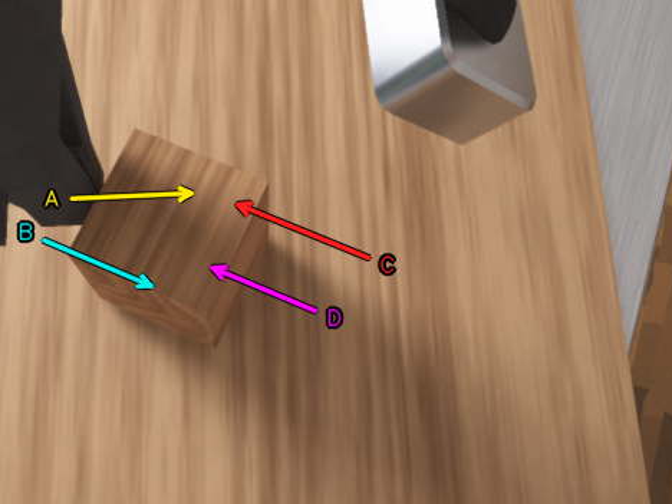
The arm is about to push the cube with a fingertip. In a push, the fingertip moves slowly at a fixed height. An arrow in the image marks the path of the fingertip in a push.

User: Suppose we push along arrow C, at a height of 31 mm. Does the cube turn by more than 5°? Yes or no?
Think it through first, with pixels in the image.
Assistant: The push goes from (368, 257) to (237, 204).
In the image, it goes mostly left.
The center of mass is at (177, 244). Projected to the push's height, it's at (175, 237).
The push's line passes above the center of mass.
Pushing left, above the center of mass, turns it counterclockwise.
Answer: Yes
